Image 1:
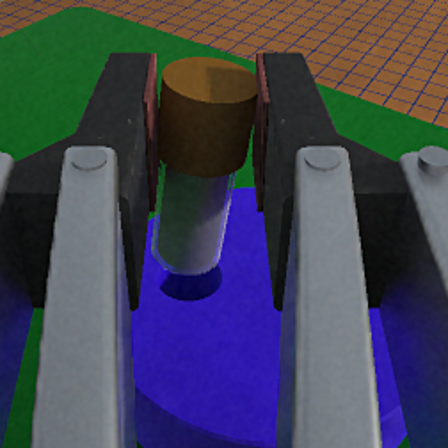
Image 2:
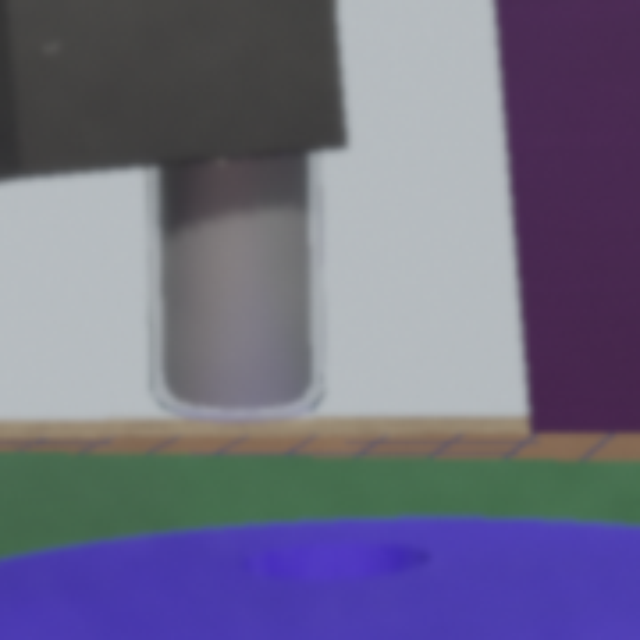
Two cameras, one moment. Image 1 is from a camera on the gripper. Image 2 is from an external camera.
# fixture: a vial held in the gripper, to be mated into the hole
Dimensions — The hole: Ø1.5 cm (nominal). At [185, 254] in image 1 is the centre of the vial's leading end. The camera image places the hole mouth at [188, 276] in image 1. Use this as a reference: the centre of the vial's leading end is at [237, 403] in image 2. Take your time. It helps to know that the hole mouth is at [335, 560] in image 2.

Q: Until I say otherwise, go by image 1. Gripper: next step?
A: Tilt the vial's top 7° left, pivoting on its lower end. Move the vial 0.7 mm right and 6.8 mm farther from the camera. Then push it straight in.
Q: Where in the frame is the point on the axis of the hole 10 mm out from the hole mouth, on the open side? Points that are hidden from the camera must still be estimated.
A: [188, 244]
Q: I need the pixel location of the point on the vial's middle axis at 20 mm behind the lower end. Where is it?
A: [197, 175]
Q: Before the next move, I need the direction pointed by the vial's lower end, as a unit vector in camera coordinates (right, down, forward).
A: [-0.13, 0.86, 0.49]
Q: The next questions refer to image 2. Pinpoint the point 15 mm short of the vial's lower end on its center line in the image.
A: [233, 223]
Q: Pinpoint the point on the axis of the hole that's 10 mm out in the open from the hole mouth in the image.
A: [324, 438]
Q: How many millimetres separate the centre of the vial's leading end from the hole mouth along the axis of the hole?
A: 13.5 mm
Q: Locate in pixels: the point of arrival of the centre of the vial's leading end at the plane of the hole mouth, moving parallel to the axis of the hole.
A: [251, 567]
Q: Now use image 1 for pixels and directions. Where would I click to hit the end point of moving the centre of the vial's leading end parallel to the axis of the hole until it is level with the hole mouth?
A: [186, 298]
